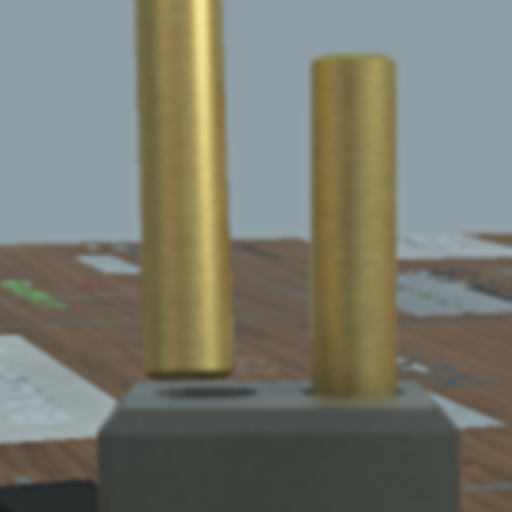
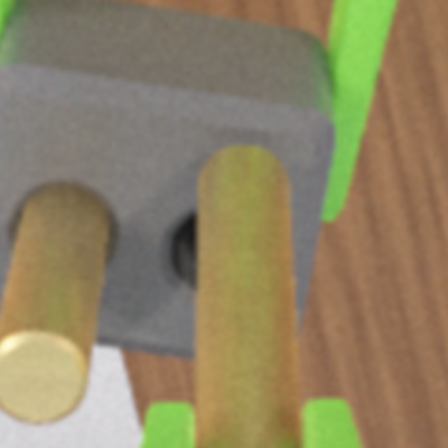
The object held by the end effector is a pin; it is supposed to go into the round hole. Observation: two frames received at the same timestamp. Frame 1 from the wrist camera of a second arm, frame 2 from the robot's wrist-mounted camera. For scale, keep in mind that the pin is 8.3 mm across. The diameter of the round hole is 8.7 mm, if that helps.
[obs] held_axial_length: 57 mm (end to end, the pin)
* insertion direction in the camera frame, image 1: [0.00, 1.00, 0.05]
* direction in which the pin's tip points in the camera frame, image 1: [0.03, 0.99, -0.10]
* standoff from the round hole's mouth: 2 mm
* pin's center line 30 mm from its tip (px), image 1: x=180, y=57
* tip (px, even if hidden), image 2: x=243, y=181
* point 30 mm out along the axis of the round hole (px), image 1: x=204, y=80
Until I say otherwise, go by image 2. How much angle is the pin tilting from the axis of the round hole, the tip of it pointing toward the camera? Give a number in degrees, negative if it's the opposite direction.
9
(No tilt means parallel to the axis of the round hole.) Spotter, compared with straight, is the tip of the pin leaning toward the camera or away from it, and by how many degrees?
Toward the camera, 9°
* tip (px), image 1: x=189, y=378
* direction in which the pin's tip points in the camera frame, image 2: [-0.03, -0.46, 0.89]
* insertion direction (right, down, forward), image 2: [-0.02, -0.32, 0.95]
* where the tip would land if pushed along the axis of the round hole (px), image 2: x=243, y=172
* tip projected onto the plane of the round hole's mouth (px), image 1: x=189, y=402
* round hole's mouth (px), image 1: x=206, y=392
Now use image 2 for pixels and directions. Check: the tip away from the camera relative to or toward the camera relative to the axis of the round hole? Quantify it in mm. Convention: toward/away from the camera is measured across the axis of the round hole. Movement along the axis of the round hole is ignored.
toward, 8 mm
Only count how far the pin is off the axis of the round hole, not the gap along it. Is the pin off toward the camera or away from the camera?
toward the camera
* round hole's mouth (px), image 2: x=215, y=255
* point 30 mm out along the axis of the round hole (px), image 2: x=213, y=394
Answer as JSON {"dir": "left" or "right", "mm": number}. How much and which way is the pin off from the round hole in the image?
{"dir": "right", "mm": 3}
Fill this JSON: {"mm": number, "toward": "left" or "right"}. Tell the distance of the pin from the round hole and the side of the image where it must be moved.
{"mm": 3, "toward": "left"}
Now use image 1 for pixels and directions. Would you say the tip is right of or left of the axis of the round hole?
left
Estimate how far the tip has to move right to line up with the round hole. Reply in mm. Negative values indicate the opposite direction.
2
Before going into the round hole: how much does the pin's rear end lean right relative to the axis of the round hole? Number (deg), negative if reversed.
-1
